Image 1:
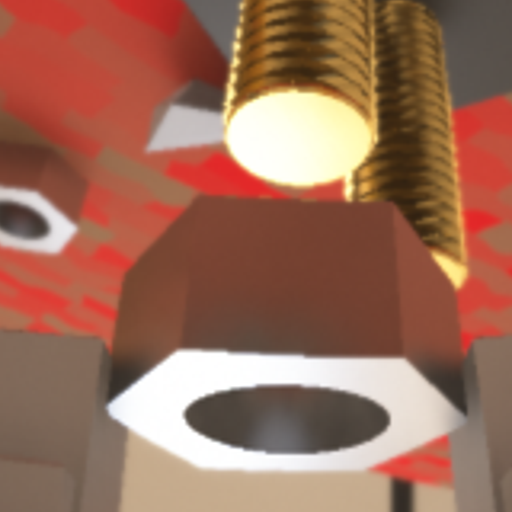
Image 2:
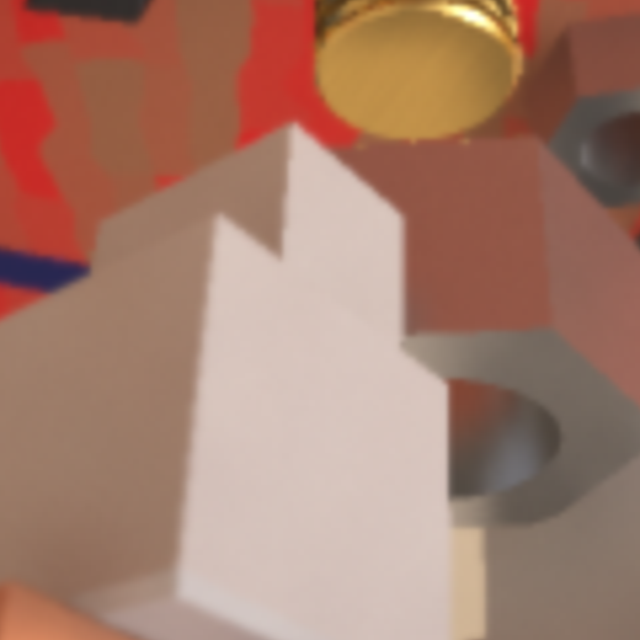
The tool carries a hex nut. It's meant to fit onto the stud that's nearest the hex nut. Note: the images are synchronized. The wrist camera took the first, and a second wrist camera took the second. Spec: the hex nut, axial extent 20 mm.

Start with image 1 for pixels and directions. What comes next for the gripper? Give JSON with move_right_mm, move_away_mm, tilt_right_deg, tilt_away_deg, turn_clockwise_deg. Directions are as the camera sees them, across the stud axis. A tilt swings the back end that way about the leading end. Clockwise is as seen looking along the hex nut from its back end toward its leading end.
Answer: {"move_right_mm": 0.0, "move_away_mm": 0.0, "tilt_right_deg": -2, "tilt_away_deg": 1, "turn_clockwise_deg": 0}
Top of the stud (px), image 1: [299, 140]
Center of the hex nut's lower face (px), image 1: [290, 281]
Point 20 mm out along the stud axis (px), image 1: [292, 251]
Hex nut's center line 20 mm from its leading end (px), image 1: [286, 420]
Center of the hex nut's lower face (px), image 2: [426, 264]
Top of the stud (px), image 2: [417, 78]
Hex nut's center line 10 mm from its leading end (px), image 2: [427, 349]
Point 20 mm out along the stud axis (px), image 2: [424, 224]
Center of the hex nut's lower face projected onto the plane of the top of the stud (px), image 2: [417, 78]
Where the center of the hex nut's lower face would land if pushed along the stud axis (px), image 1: [299, 140]
